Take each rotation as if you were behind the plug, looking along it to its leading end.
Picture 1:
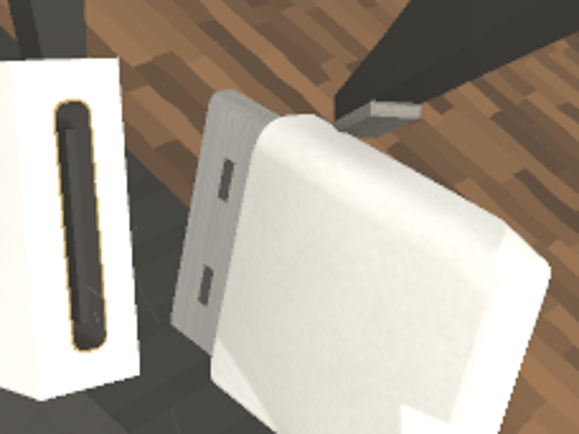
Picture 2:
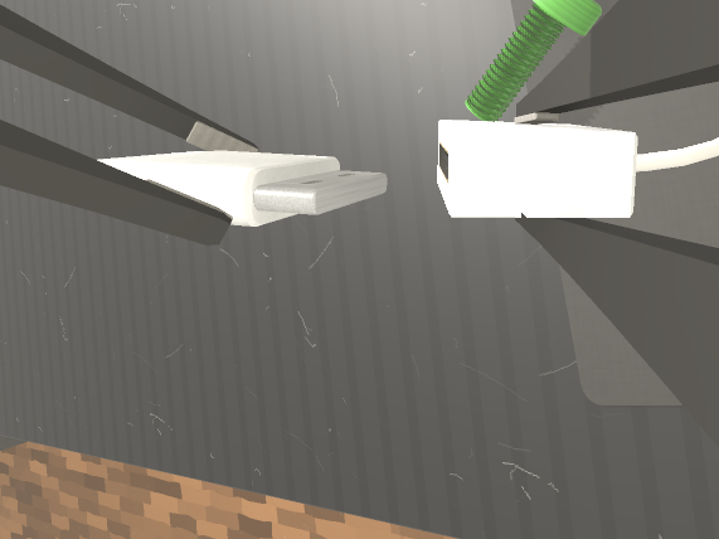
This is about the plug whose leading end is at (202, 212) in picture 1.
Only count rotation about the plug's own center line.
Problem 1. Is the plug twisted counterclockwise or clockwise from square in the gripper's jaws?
counterclockwise
